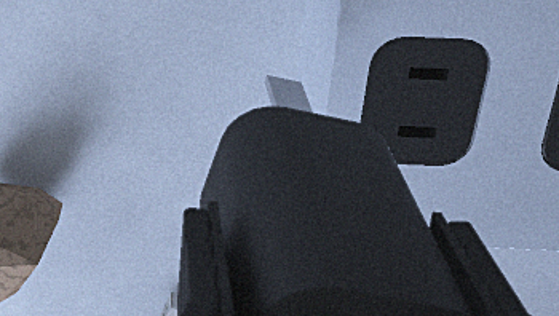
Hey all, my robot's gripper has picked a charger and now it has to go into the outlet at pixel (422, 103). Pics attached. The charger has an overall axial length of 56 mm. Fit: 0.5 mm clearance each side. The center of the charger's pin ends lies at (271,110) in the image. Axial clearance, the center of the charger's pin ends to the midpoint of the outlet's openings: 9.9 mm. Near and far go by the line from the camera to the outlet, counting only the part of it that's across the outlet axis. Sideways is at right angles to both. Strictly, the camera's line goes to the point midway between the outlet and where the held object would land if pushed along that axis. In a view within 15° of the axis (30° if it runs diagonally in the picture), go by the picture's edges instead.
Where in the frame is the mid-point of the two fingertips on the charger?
(316,257)
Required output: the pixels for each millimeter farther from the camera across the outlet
4.5
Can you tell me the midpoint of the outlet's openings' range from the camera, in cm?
15.9 cm
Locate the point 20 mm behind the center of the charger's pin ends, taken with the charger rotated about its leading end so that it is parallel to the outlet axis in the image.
(290,175)
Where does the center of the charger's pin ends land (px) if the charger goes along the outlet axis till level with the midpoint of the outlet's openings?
(263,84)
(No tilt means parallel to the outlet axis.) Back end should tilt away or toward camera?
toward
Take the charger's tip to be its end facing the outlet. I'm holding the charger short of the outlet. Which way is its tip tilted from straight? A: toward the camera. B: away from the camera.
A
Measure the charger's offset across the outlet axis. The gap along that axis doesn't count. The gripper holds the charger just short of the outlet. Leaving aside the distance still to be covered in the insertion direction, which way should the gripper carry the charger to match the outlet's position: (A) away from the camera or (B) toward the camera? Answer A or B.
A
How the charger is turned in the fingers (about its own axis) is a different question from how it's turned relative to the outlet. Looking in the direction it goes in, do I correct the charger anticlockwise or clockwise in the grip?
anticlockwise
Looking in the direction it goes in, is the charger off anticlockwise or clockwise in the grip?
clockwise
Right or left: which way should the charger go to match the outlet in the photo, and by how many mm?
Right, 25.2 mm
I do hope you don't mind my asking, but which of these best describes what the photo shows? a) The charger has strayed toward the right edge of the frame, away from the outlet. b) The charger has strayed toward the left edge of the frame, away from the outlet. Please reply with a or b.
b
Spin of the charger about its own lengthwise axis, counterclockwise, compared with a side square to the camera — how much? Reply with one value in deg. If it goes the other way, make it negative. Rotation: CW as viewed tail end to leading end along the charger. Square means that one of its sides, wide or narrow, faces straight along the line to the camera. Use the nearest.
-32
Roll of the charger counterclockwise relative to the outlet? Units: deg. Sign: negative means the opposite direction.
-12
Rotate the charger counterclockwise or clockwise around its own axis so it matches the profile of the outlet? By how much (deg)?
12 deg counterclockwise
